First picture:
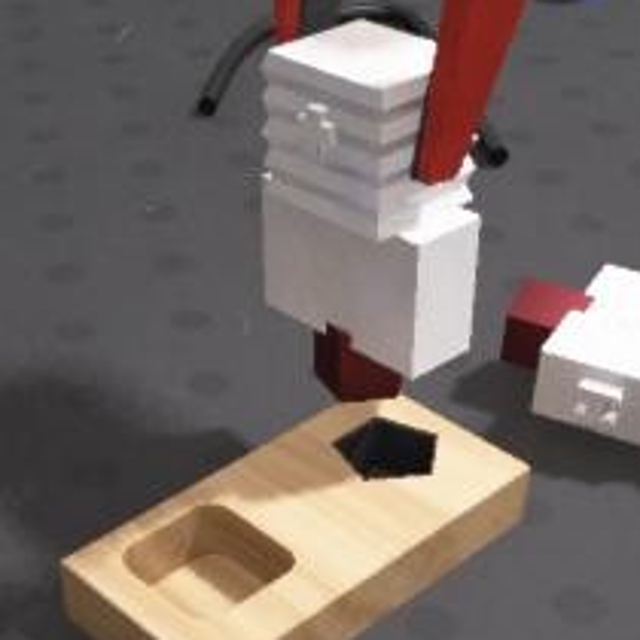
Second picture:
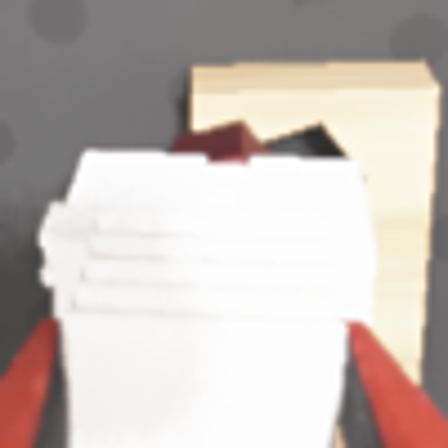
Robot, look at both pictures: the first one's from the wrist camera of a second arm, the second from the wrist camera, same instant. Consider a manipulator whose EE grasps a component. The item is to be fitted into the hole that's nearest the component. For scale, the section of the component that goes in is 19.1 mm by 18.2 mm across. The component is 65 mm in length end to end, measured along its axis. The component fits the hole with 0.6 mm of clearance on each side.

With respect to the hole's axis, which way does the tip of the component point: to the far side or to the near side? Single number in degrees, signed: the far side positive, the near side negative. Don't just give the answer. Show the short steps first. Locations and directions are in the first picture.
If it were straight, the component would be seen about 56° from end-on
It's seen about 58° from end-on
Its tail end leans 58 - 56 = 2° to the far side, so its tip points to the near side
So: -2

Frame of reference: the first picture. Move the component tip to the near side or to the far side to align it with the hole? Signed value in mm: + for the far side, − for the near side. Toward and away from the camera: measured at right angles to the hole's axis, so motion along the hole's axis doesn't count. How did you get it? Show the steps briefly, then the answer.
The first picture: tip at [362, 380], hole at [388, 449]
The second picture: tip at [223, 168], hole at [300, 180]
Let g be the gap along the axis, d the offset away from the first picture's camera, and s the offset to the right in the first picture
s ≈ -6.2 mm
In the first picture it looks 13.4 mm out along the axis: 0.8 g + 0.6 d + 0.01 s = 13.4
In the second picture it looks -4.1 mm out along the axis: 0.45 g - 0.77 d - 0.46 s = -4.1
Solving: g = 7.0 mm, d = 13.1 mm
So: -13.1

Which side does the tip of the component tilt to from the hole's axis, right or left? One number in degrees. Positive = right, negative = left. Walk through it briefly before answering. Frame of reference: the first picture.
Tip at [362, 380]
50 mm back along its center line: [368, 138]
If it were straight, that would be at [378, 142]
The difference has a component of 10.5 px left
At about 5.66 px/mm, that's 10.5 / 5.66 = 1.9 mm
Its tail end leans asin(1.9 / 50) = 2° that way, so its tip points right
So: +2
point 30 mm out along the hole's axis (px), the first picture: [399, 317]
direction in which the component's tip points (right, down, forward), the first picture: [0.04, 0.76, 0.65]
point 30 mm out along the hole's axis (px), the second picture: [316, 270]
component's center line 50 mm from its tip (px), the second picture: [206, 346]
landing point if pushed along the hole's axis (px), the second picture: [223, 150]
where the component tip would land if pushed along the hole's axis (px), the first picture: [360, 409]

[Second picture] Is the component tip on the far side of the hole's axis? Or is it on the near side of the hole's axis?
near side

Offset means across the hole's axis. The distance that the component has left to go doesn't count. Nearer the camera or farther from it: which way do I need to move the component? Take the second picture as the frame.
Farther from it.
